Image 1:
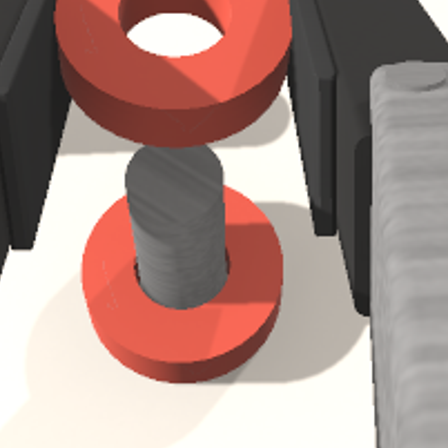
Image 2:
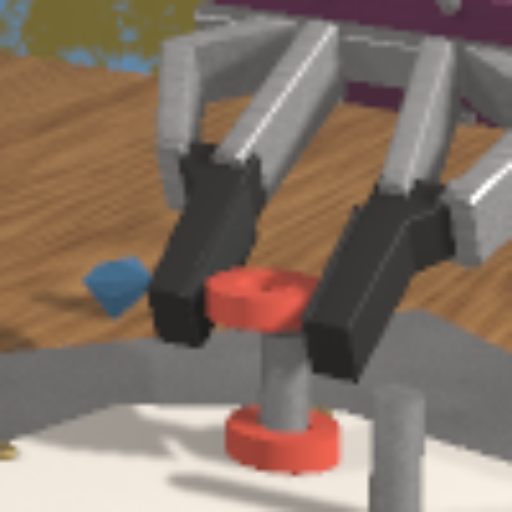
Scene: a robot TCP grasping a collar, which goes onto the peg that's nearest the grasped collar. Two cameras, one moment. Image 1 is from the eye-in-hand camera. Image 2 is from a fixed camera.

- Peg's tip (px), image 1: (174, 177)
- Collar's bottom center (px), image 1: (174, 53)
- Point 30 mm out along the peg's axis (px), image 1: (158, 3)
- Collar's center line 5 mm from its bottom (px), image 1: (174, 25)
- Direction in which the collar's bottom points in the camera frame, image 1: [-0.03, 0.62, 0.78]
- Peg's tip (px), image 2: (285, 331)
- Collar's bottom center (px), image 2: (264, 315)
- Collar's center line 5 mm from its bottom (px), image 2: (264, 293)
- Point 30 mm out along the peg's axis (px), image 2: (289, 202)
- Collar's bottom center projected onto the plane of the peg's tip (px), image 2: (264, 344)
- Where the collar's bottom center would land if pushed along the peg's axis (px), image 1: (177, 88)
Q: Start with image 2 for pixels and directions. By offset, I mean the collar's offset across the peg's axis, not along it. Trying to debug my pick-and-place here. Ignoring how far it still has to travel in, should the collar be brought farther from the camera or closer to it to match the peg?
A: Farther
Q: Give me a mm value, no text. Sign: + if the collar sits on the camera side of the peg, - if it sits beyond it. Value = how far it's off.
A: 11.3
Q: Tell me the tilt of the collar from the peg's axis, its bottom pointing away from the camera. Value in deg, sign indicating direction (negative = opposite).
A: -1
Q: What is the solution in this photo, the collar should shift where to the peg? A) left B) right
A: B
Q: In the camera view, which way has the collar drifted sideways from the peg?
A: To the left
